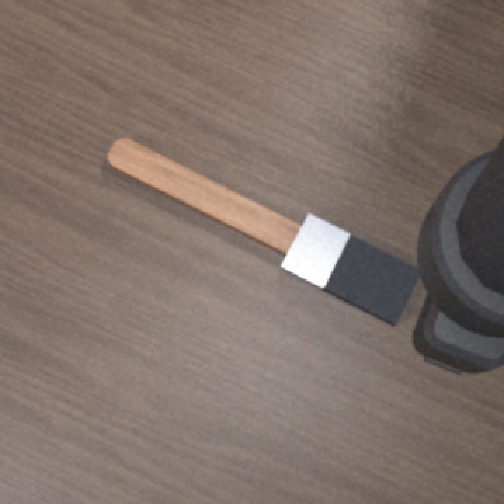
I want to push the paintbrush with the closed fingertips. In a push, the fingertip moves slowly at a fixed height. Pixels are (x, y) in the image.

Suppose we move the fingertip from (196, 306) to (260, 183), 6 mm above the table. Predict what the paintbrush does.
It slides, and turns clockwise by about 25° (seen from above).
